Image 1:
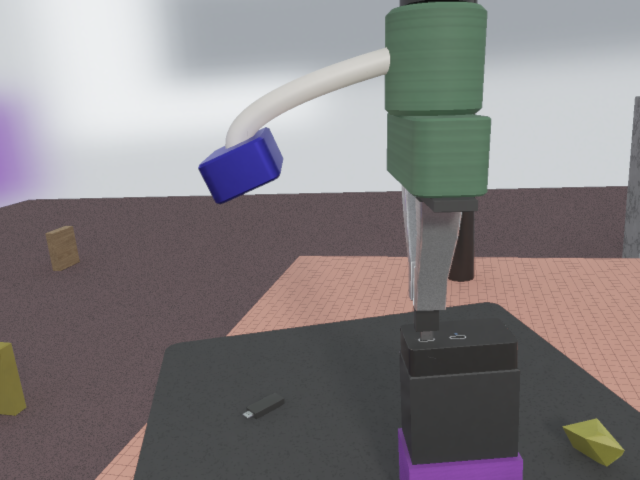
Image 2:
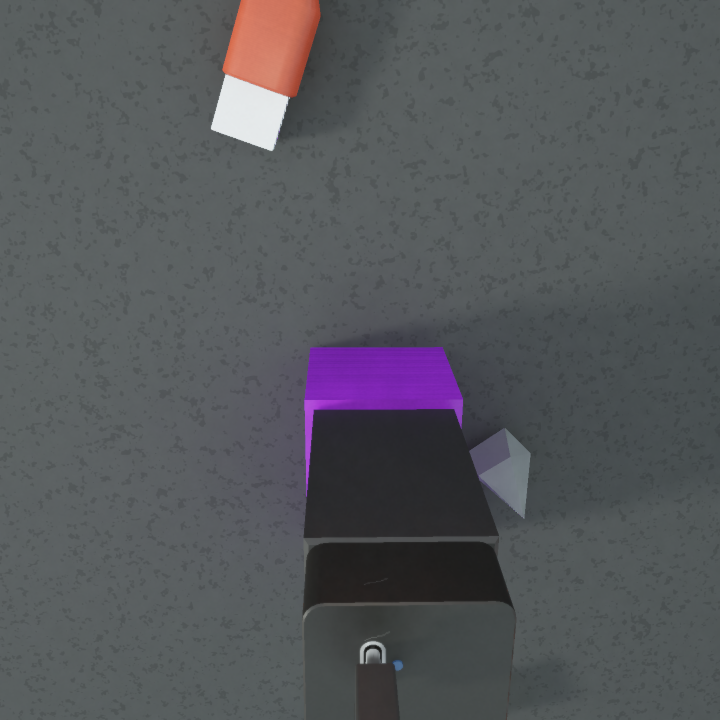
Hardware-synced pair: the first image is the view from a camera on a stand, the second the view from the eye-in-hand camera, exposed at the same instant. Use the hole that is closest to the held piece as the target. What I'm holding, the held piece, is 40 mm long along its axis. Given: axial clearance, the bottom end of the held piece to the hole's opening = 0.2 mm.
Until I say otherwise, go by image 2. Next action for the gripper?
It's lined up and straight, so push it straight in.
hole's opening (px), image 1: [426, 339]
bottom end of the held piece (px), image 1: [426, 339]
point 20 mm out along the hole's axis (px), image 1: [425, 310]
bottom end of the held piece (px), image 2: [372, 666]
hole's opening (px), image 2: [372, 664]
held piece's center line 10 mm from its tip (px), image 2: [375, 710]
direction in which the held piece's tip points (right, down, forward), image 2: [-0.03, -0.35, 0.94]
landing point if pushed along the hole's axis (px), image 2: [372, 665]
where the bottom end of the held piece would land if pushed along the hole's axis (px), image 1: [426, 339]
